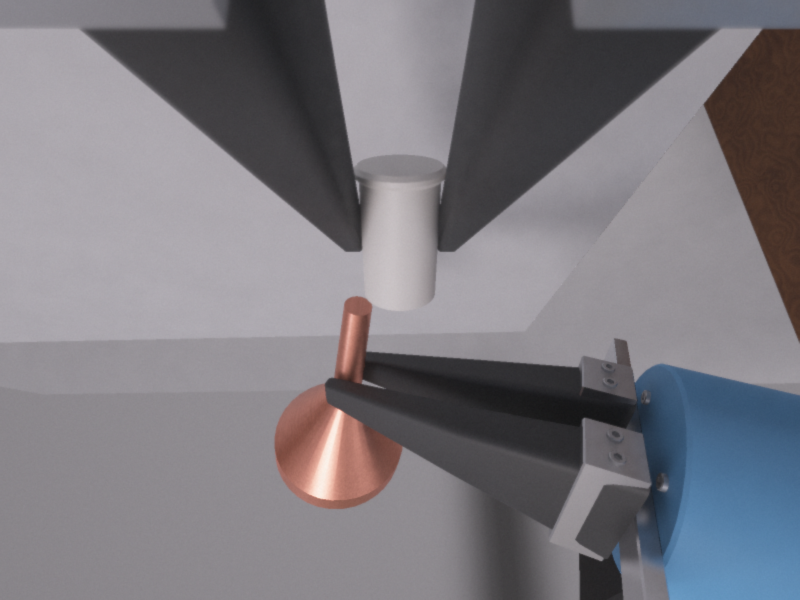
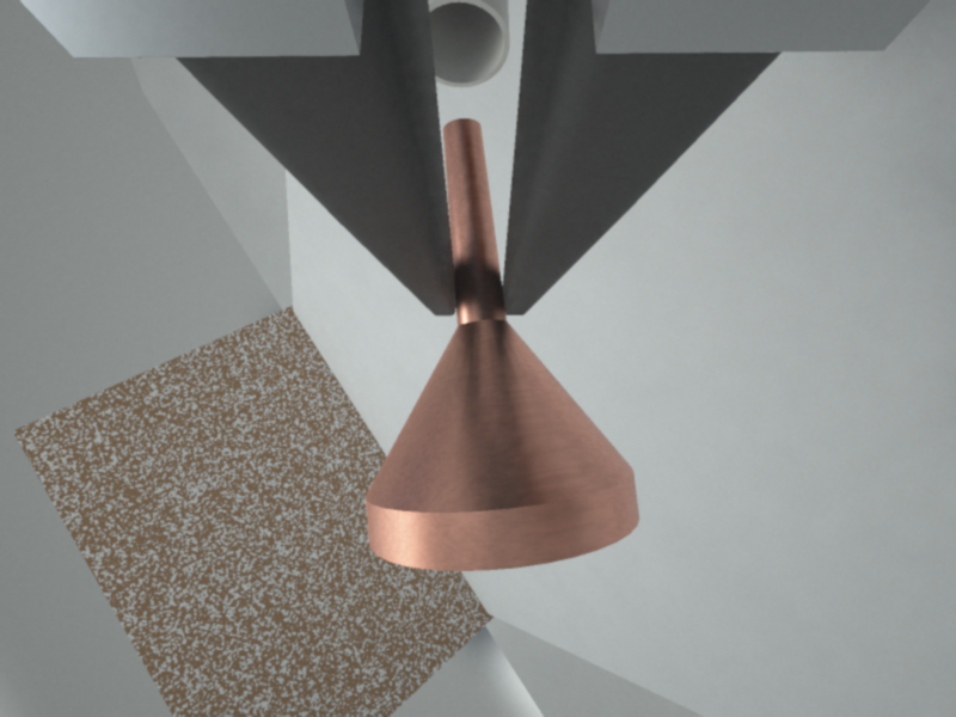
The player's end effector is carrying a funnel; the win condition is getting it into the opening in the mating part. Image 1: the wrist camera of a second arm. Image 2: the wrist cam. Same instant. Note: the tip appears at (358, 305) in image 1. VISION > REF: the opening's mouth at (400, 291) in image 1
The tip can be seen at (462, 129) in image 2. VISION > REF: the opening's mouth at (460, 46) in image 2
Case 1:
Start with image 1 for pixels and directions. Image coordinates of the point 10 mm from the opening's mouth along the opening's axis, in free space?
(400, 317)
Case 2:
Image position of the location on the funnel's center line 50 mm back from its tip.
(346, 390)
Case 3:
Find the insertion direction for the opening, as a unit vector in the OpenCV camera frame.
[0.00, -0.84, -0.54]
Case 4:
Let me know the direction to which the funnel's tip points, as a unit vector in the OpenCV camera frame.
[0.17, -0.73, -0.66]
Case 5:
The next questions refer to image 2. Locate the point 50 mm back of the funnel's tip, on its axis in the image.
(482, 326)
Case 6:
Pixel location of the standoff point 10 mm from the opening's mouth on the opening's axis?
(459, 81)
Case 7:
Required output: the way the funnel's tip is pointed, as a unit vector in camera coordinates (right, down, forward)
[-0.10, -0.99, 0.07]
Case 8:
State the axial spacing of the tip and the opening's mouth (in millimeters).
9.0 mm
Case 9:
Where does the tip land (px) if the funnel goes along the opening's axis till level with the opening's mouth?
(462, 100)
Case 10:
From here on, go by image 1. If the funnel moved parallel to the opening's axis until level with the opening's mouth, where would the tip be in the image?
(356, 282)
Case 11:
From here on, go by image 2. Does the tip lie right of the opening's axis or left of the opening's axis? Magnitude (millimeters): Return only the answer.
right, 0.6 mm
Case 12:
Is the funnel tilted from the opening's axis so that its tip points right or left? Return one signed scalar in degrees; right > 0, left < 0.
-6
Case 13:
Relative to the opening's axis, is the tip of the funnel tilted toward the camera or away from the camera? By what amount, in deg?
toward, 12°
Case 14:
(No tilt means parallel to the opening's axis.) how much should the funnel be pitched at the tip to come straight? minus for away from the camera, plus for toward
-12°
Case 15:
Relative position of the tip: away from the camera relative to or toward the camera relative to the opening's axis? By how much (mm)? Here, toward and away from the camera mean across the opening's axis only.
away, 15.1 mm
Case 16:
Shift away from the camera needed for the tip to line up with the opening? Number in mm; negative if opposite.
-15.1
